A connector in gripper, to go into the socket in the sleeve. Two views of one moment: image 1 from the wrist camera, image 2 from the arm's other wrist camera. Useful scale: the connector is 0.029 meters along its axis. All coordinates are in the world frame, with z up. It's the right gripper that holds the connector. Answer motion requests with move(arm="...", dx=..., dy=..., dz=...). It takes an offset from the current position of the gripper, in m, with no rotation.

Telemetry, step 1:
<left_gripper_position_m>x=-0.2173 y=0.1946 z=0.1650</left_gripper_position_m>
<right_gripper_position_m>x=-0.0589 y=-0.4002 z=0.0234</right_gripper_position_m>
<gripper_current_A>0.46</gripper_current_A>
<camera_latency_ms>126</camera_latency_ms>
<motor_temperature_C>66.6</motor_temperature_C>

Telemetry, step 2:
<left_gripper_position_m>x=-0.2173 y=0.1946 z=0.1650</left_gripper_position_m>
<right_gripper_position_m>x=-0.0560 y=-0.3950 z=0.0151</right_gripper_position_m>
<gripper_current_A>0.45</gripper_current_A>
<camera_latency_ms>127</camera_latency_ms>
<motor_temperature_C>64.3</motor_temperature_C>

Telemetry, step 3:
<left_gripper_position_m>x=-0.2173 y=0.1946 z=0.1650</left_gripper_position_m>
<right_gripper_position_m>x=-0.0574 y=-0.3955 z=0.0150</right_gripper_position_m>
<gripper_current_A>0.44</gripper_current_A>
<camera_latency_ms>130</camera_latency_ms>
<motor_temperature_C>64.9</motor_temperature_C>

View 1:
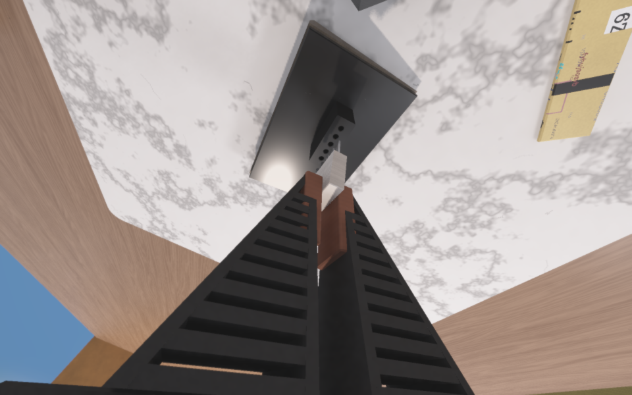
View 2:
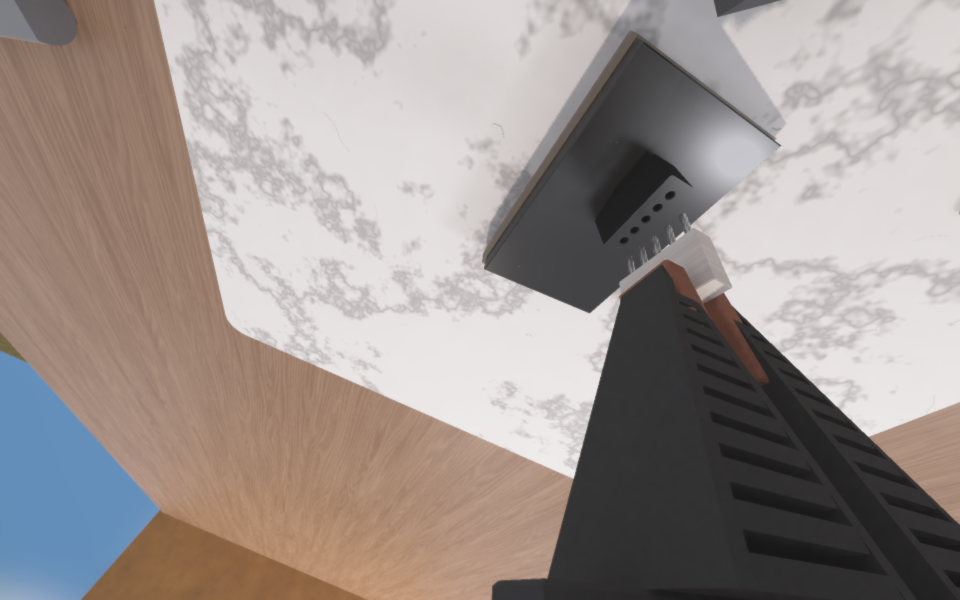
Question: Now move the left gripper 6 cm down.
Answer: move(arm="left", dx=0.0000, dy=0.0000, dz=-0.0600)
